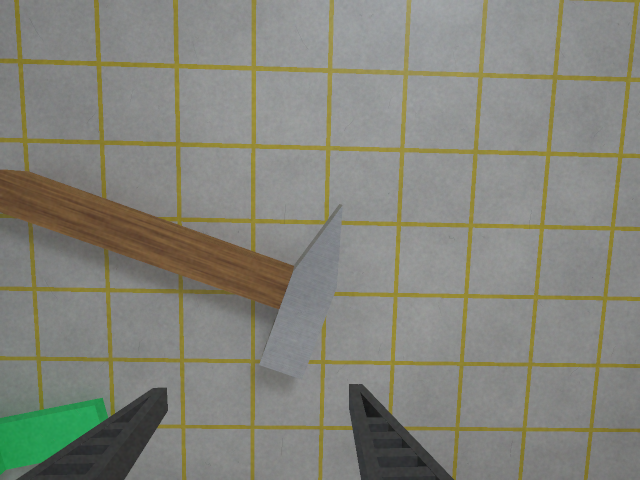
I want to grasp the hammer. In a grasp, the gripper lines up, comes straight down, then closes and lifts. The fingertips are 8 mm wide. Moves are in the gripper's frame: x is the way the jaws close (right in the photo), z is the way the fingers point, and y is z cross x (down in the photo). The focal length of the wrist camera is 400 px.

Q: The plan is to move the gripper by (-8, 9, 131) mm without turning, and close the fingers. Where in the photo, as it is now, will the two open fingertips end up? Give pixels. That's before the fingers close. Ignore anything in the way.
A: (226, 311) and (319, 310)

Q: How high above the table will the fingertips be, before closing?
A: 13 mm

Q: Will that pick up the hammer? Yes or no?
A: No

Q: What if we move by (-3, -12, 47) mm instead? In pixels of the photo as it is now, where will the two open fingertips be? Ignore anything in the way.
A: (195, 320) and (331, 318)

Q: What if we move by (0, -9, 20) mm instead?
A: (184, 350) and (344, 347)

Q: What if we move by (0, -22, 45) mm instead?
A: (200, 300) and (339, 298)
